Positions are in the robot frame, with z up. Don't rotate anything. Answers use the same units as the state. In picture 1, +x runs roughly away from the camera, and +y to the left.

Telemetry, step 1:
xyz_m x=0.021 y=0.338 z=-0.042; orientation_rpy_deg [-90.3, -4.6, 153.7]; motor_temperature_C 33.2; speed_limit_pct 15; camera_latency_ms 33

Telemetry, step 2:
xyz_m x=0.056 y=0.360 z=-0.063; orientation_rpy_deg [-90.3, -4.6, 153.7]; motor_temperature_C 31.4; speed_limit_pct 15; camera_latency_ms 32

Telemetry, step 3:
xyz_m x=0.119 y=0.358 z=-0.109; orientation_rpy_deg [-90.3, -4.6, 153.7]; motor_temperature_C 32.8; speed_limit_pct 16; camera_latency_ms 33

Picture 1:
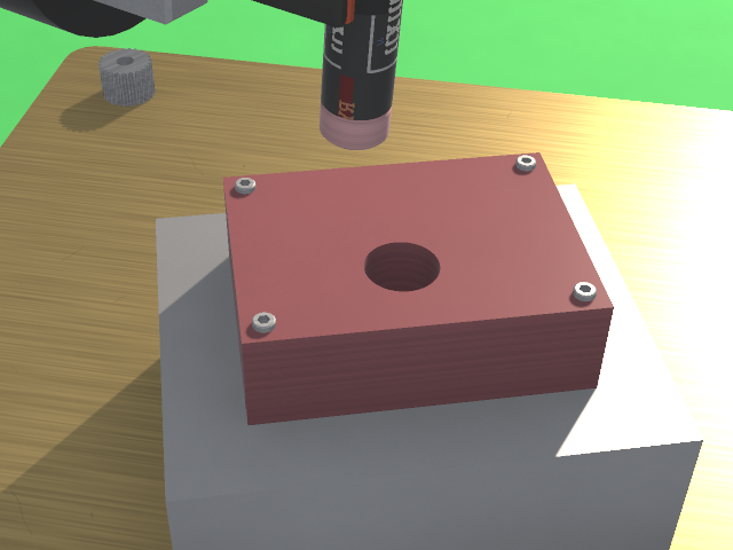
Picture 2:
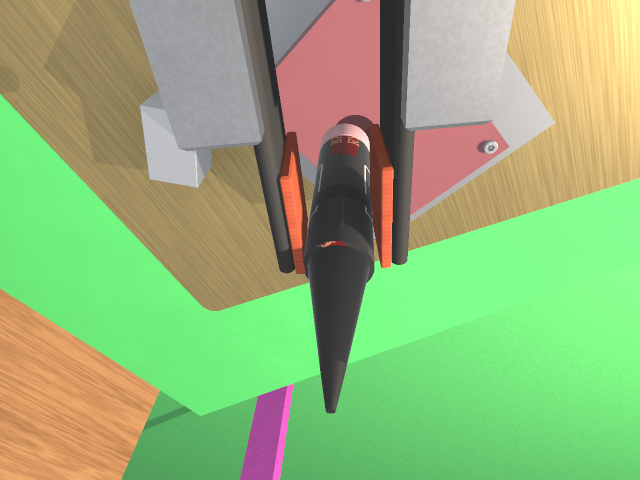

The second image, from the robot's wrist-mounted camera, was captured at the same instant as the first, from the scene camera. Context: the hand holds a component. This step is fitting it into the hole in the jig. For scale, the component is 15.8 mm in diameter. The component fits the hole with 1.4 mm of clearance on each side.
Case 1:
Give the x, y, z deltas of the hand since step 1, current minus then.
x=0.098 y=0.020 z=-0.067
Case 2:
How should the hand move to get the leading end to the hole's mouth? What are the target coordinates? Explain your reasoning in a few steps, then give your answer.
Now at x=0.119 y=0.358 z=-0.109
Move by x=-0.003 y=-0.012 z=-0.036
x: 0.119 - 0.003 = 0.116
y: 0.358 - 0.012 = 0.346
z: -0.109 - 0.036 = -0.145
Final answer: x=0.116 y=0.346 z=-0.145
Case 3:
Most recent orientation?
[-90.3, -4.6, 153.7]
